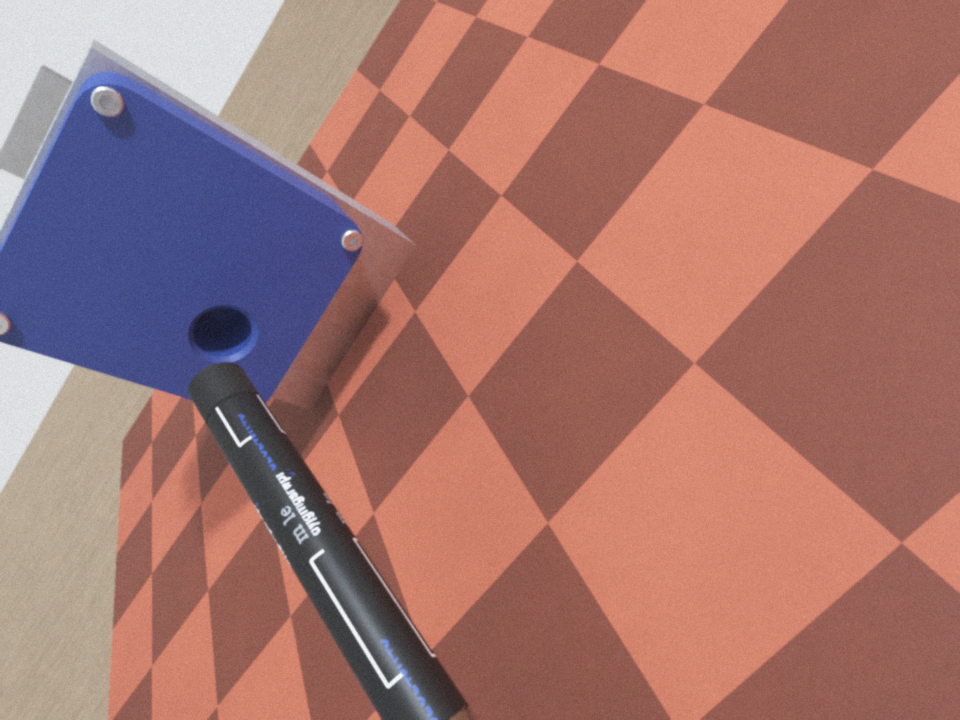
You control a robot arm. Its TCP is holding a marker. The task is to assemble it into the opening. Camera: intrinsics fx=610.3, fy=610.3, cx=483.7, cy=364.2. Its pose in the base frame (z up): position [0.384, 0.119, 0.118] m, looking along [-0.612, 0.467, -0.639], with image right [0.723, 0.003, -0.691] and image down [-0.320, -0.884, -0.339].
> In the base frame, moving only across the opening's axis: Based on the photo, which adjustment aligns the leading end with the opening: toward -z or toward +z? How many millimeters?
-z, 7.0 mm
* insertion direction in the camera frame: [-0.46, -0.48, 0.75]
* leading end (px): (215, 380)
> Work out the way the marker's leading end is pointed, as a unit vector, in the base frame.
[-0.52, 0.78, 0.35]
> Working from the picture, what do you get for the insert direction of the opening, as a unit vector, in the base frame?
[-0.63, 0.77, 0.00]
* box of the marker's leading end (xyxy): [190, 362, 238, 398]
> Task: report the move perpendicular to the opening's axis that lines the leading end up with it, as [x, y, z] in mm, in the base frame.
[0.2, 0.1, -7.0]
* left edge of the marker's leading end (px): (191, 390)
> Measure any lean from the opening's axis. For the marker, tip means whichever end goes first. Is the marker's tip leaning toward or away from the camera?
It's leaning toward the camera.
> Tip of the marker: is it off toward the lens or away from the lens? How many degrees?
Toward the lens, 17.5°
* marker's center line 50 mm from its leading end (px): (304, 521)
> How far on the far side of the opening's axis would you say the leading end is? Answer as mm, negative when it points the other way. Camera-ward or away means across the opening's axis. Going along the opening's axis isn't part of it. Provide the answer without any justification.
-4.3
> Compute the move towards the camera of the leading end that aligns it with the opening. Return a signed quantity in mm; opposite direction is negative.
-4.3
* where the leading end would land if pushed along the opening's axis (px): (201, 326)
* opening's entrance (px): (223, 334)
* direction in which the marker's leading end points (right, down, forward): [-0.62, -0.64, 0.46]
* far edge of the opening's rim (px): (230, 358)
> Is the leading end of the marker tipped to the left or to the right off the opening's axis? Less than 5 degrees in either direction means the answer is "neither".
left
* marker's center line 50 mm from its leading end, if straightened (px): (245, 500)
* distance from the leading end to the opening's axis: 7.0 mm
